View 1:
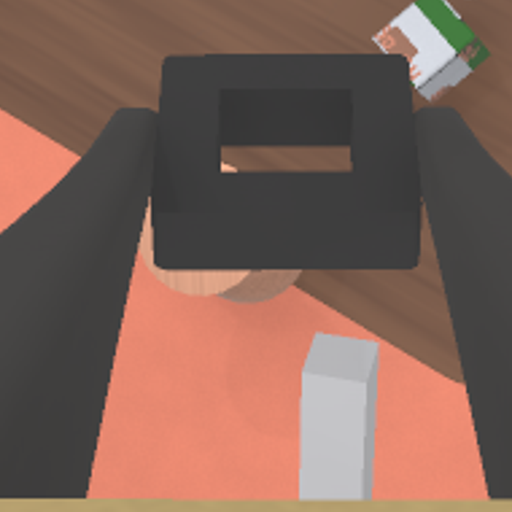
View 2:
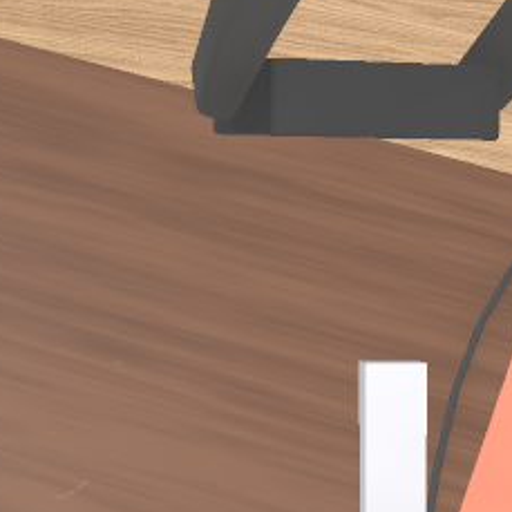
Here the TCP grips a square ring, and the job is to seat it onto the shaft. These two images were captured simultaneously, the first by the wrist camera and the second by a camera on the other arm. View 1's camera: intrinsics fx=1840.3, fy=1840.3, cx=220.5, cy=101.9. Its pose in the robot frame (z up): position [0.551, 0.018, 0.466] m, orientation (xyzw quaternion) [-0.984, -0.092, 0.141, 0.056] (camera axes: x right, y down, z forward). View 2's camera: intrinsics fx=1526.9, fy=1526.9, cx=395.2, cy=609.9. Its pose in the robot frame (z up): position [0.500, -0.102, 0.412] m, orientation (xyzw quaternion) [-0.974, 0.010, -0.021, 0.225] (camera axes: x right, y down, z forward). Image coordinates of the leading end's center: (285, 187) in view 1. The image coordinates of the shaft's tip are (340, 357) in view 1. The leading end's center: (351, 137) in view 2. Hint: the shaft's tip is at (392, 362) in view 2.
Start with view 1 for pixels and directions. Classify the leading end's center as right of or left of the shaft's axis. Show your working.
Leading end at (285, 187), shaft at (340, 357)
Gap along the axis ≈ 26.5 mm
Pushed straight on, it lands at (283, 379)
Its miss has a component of 56.8 px left
Scale that way ≈ 8.67 px/mm
Offset = 56.8 / 8.67 = 6.6 mm
Final answer: left
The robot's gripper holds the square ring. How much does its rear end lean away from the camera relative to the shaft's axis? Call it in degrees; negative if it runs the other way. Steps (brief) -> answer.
If it were straight, the square ring would be seen about 56° from end-on
It's seen about 51° from end-on
Its rear end leans 56 - 51 = 5° towards the camera, so its leading end points away from the camera
Final answer: -5
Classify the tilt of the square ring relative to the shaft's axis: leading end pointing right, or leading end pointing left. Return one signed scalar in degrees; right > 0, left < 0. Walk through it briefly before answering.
Leading end at (285, 187)
10 mm back along its center line: (285, 112)
If it were straight, that would be at (286, 107)
The difference has a component of 1.0 px left
At about 9.61 px/mm, that's 1.0 / 9.61 = 0.1 mm
Its rear end leans asin(0.1 / 10) = 1° that way, so its leading end points right
Final answer: 1
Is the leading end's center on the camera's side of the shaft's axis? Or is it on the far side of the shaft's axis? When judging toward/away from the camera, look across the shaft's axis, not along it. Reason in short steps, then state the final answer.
View 1: leading end at (285, 187), shaft at (340, 357)
View 2: leading end at (351, 137), shaft at (392, 362)
Let g be the gap along the axis, d the offset away from view 1's camera, and s the offset to the right in view 1
s ≈ -6.6 mm
In view 1 it looks 17.8 mm out along the axis: 0.78 g + 0.63 d + 0.01 s = 17.8
In view 2 it looks 26.2 mm out along the axis: 1.0 g + 0.04 d + 0.01 s = 26.2
Solving: g = 26.4 mm, d = -4.4 mm
Final answer: camera's side
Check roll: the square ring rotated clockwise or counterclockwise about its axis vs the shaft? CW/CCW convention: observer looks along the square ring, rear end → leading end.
counterclockwise
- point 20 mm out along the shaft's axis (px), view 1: (345, 215)
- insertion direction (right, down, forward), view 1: [0.01, 0.86, 0.52]
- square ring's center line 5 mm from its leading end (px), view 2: (351, 92)
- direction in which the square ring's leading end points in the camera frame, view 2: [-0.02, 0.96, 0.30]
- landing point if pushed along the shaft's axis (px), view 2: (352, 364)
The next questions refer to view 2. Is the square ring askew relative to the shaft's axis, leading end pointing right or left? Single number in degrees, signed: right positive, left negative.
-1
